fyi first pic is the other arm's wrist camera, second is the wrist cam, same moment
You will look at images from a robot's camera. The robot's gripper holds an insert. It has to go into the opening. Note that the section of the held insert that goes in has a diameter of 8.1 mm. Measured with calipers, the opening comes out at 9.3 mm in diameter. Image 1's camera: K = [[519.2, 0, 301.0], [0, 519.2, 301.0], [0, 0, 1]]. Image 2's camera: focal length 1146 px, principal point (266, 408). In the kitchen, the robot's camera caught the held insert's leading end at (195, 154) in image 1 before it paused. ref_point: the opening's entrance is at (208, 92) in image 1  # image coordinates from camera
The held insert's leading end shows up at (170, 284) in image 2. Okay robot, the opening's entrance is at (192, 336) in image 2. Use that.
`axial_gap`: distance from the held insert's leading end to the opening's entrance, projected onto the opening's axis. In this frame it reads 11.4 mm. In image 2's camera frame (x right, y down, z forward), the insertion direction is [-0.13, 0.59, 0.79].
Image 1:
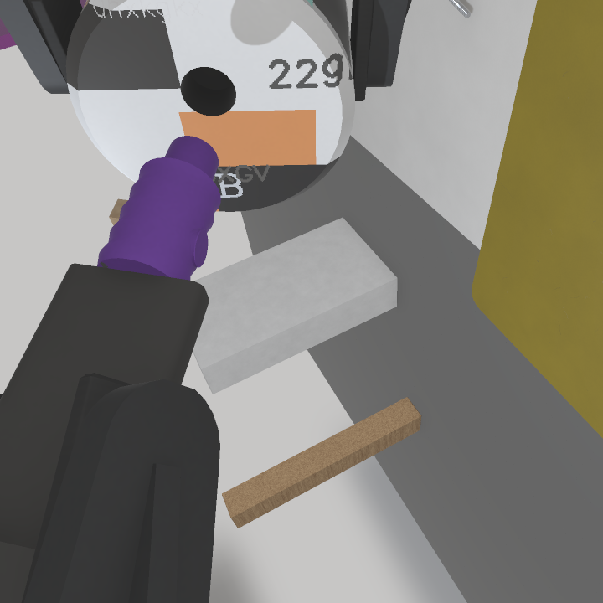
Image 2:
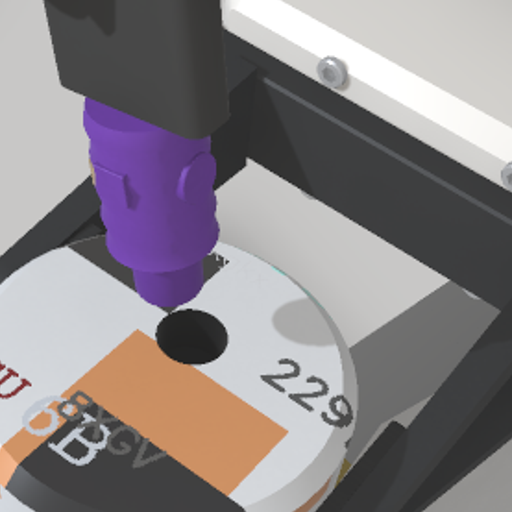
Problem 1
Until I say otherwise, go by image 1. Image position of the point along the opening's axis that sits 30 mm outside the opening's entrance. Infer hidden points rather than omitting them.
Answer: (185, 225)
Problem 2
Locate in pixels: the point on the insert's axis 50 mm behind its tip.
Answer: (63, 463)
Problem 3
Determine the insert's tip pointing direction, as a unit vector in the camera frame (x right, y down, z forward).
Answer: [0.19, -0.84, 0.51]
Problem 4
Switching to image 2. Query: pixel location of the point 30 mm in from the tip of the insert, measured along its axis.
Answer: (137, 58)
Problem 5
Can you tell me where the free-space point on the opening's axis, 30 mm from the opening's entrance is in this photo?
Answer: (214, 154)
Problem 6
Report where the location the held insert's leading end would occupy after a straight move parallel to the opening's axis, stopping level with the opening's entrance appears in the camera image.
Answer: (164, 345)
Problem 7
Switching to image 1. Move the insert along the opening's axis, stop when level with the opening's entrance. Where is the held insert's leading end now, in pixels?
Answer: (202, 111)
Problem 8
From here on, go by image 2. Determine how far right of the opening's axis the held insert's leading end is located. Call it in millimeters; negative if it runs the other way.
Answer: -3.4
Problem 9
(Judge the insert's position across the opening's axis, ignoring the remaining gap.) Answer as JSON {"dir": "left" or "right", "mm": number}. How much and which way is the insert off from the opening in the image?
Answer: {"dir": "left", "mm": 3.4}
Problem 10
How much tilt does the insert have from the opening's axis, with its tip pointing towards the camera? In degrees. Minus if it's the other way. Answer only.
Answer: +4
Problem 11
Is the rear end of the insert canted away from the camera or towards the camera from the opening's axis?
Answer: Away
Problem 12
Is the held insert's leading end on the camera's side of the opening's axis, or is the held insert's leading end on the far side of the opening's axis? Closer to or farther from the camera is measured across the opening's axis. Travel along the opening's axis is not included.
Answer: Camera's side
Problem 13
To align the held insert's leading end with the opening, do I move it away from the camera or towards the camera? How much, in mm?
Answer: Away, 2.0 mm
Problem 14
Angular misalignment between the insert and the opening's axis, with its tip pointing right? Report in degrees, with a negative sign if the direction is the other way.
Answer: +10
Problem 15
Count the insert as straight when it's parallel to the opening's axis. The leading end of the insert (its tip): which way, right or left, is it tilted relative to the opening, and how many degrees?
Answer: Right, 10°
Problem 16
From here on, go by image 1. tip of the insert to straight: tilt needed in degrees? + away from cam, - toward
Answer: +6°
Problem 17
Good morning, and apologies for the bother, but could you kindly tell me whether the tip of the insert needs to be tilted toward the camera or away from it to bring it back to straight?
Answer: Away
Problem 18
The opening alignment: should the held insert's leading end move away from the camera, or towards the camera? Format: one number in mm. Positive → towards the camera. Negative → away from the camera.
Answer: +3.9
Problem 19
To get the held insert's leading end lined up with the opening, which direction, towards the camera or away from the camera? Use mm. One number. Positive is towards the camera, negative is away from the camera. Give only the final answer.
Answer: +3.9
